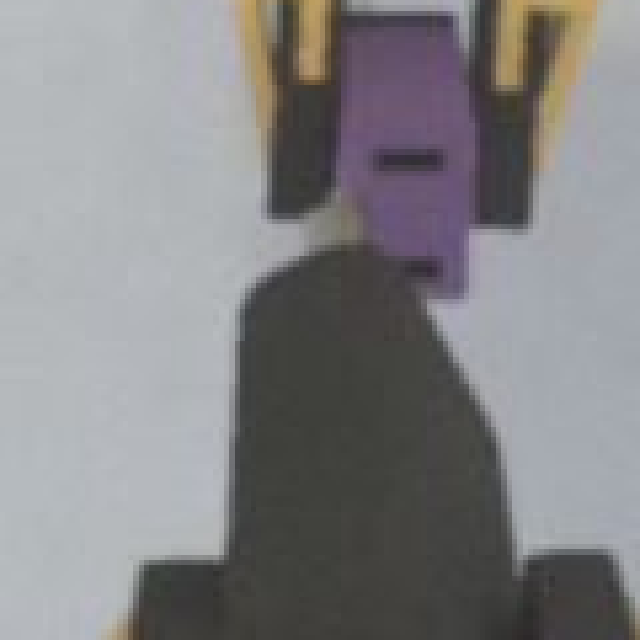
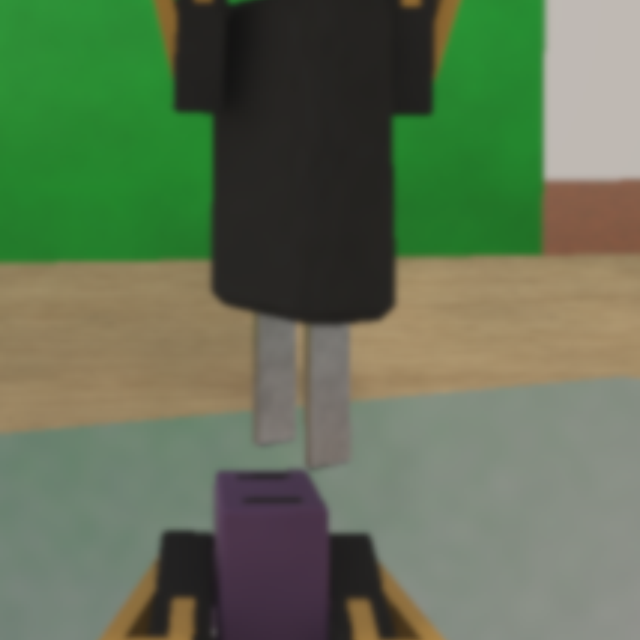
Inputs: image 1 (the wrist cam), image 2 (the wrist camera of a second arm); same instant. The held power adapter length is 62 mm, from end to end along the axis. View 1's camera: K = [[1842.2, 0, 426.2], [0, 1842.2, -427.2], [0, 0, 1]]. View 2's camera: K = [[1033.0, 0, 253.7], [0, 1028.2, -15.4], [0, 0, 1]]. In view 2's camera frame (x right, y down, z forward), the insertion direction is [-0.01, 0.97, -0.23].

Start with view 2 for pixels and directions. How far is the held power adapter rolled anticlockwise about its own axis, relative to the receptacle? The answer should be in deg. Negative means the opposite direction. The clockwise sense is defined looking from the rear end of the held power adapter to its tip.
27.4

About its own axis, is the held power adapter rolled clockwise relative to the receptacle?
no

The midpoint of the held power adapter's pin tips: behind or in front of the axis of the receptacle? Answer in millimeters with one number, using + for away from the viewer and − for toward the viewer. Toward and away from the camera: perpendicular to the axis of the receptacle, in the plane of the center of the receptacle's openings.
2.5

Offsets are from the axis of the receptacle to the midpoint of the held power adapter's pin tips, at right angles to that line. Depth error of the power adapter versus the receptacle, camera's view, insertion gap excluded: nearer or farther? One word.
farther

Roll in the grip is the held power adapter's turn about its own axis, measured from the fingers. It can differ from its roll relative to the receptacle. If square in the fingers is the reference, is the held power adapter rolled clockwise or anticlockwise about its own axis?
anticlockwise

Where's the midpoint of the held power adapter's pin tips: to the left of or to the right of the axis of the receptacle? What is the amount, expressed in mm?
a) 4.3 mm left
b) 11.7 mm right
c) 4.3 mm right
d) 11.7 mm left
c

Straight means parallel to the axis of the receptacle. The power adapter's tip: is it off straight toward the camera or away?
Away, by 3.4°.

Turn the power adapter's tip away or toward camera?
toward

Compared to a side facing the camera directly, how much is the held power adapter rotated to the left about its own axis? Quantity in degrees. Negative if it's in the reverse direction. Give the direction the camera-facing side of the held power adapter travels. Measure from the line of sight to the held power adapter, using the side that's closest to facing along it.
-34.2

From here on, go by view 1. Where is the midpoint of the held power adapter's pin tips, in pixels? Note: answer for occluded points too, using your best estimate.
(363, 257)

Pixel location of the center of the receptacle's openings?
(407, 216)

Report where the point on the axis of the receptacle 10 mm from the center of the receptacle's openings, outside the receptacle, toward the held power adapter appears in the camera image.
(411, 279)

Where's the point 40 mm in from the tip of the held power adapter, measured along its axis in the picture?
(380, 551)

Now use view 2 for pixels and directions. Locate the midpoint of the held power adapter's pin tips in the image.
(300, 454)

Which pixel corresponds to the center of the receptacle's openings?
(268, 487)

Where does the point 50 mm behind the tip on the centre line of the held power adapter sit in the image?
(298, 81)

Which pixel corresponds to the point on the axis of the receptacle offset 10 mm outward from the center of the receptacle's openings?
(268, 406)

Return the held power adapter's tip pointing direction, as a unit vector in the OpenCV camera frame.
[0.00, 0.99, -0.17]

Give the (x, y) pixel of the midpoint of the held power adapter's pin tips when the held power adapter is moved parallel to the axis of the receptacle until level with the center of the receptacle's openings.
(300, 483)

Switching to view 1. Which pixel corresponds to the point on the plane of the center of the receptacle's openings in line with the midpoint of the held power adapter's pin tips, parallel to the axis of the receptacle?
(362, 234)
